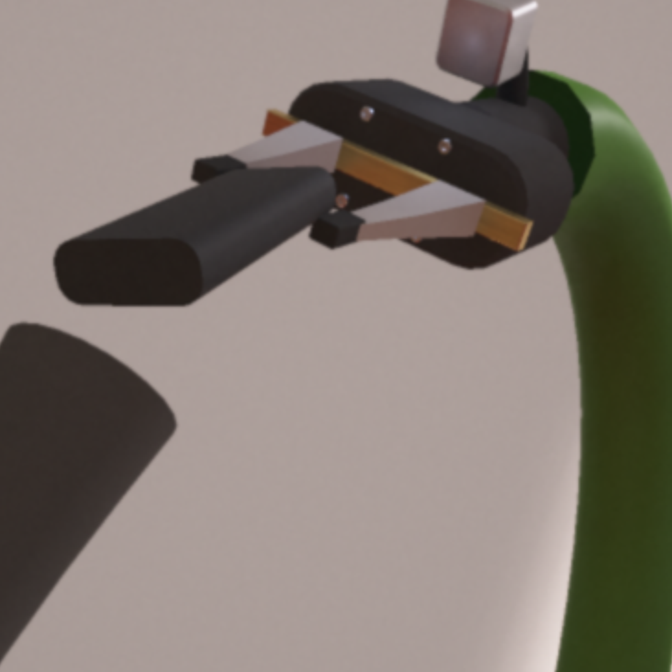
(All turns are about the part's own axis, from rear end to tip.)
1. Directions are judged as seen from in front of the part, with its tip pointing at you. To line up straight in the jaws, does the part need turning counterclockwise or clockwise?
clockwise
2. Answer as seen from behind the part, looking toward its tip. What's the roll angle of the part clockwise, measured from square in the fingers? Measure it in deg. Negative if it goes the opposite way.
22
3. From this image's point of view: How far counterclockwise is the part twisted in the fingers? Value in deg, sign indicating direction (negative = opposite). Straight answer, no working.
22
